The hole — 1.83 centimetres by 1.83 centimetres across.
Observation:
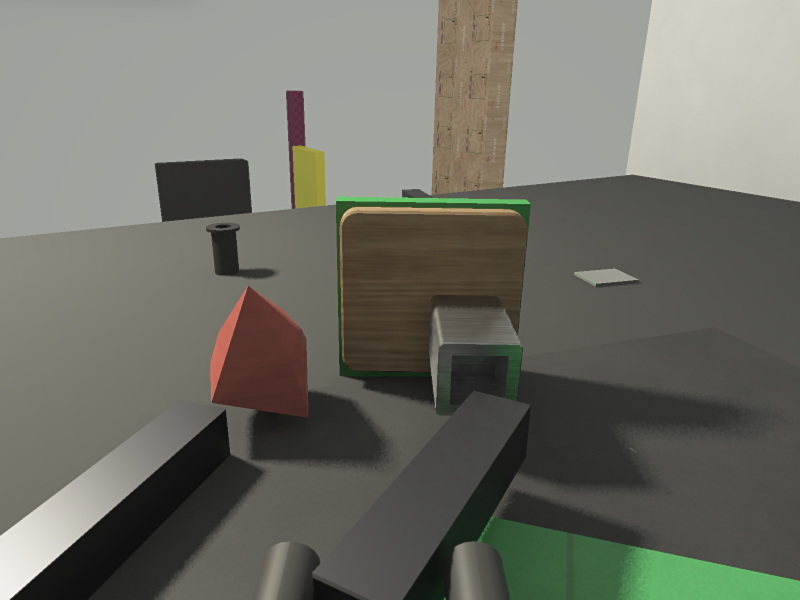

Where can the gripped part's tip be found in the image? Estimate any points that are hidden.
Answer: (500, 422)
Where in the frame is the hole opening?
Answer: (478, 380)
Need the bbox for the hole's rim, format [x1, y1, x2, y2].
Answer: [449, 355, 508, 405]
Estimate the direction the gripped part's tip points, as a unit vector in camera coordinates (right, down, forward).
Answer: [0.48, -0.28, 0.83]
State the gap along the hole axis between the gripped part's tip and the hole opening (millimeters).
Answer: 17.5 mm
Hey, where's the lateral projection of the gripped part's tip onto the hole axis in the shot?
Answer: (486, 409)
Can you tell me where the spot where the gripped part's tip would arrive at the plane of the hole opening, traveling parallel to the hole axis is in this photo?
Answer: (491, 393)
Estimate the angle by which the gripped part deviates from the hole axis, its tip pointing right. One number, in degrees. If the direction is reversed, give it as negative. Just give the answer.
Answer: 27
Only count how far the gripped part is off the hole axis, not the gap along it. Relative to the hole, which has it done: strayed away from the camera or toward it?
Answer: away
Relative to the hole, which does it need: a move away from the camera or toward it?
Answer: toward
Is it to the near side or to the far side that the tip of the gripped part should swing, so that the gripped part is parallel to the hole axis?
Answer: Near side
